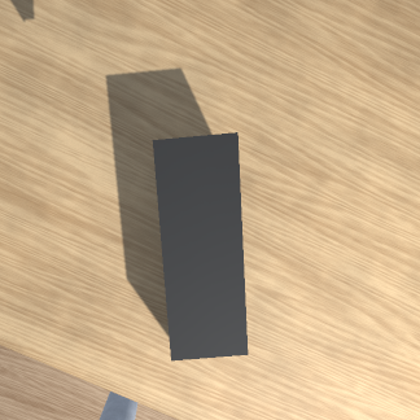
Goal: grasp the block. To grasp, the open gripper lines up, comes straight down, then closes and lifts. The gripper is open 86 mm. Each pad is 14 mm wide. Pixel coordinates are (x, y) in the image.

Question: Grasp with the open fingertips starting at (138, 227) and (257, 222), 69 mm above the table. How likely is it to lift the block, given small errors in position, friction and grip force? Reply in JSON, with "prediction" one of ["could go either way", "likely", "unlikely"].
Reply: {"prediction": "could go either way"}
